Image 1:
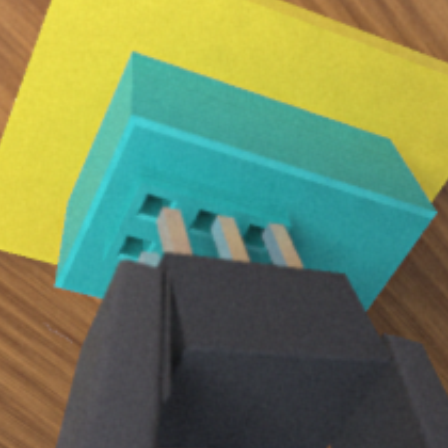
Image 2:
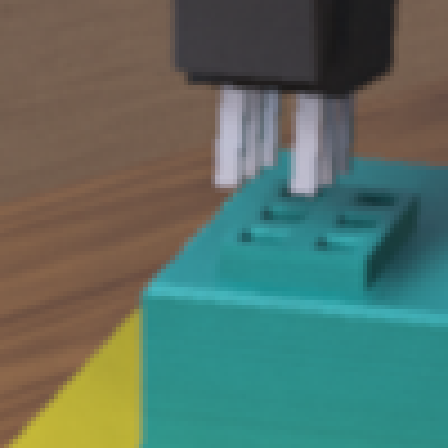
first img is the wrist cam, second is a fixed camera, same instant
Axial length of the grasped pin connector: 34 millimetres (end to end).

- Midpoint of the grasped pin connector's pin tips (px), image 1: (210,244)
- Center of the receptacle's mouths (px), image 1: (196,244)
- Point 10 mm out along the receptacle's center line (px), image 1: (201,280)
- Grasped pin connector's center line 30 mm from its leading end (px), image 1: (255,383)
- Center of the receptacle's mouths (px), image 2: (320,217)
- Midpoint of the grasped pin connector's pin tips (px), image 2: (284,177)
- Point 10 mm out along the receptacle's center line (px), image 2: (322,156)
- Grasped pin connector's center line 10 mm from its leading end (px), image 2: (288,114)
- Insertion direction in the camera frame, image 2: [-0.03, 0.96, 0.28]
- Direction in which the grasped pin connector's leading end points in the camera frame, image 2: [-0.07, 0.99, 0.13]
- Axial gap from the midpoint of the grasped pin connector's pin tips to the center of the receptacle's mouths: 5.9 mm
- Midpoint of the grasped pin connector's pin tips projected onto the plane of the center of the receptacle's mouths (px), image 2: (283,213)
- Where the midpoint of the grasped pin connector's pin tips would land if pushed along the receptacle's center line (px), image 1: (208,224)
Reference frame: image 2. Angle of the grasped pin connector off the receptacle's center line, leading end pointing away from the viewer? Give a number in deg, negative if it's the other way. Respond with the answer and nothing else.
-9
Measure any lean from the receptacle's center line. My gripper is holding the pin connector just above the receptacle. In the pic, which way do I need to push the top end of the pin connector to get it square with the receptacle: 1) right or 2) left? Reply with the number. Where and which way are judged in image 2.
2
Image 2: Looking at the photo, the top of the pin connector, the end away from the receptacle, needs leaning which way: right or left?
left
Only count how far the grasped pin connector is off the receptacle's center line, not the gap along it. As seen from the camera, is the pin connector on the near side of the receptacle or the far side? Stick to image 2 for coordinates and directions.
far
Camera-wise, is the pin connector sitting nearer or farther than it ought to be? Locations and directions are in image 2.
farther
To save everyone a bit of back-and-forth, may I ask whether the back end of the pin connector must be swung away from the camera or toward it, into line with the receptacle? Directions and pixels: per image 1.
Toward
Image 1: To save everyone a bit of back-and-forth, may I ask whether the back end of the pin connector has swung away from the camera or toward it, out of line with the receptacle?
Away
